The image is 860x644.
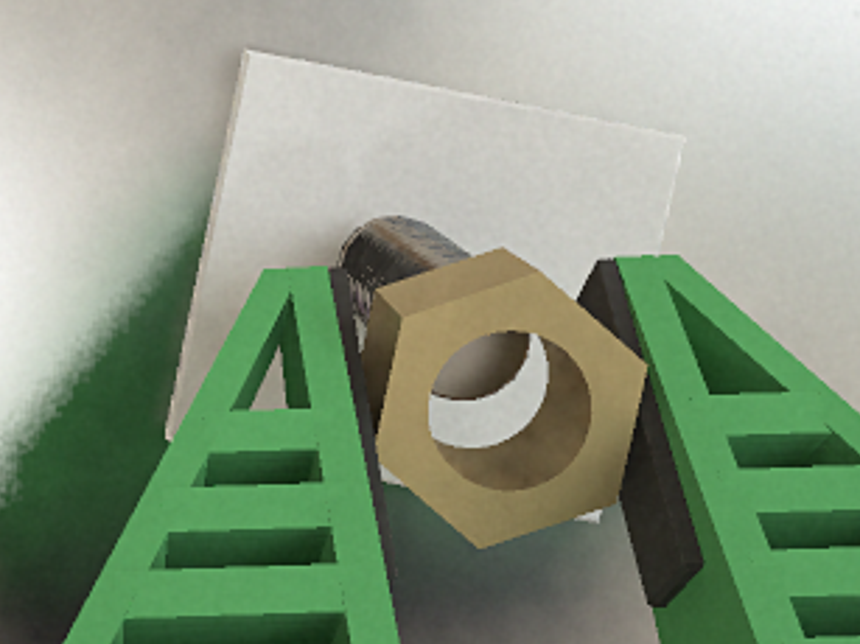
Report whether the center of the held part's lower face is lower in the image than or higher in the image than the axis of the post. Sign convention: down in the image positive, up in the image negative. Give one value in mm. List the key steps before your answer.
Leading end at (472, 374), post at (464, 336)
Gap along the axis ≈ 2.3 mm
Pushed straight on, it lands at (463, 365)
Its miss has a component of 29.5 px down in the image
Scale that way ≈ 13.81 px/mm
Offset = 29.5 / 13.81 = 2.1 mm
Answer: 2.1
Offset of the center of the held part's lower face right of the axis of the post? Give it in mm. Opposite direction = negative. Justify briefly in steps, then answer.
Leading end at (472, 374), post at (464, 336)
Gap along the axis ≈ 2.3 mm
Pushed straight on, it lands at (463, 365)
Its miss has a component of 0.4 px left
Scale that way ≈ 14.05 px/mm
Offset = 0.4 / 14.05 = 0.0 mm
Answer: 0.0
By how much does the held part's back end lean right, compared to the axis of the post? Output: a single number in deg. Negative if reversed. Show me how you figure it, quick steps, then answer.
Leading end at (472, 374)
10 mm back along its center line: (517, 418)
If it were straight, that would be at (517, 418)
The difference has a component of 0.0 px left
At about 15.87 px/mm, that's 0.0 / 15.87 = 0.0 mm
Its back end leans asin(0.0 / 10) = 0° that way
Answer: 0
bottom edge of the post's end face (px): (463, 402)
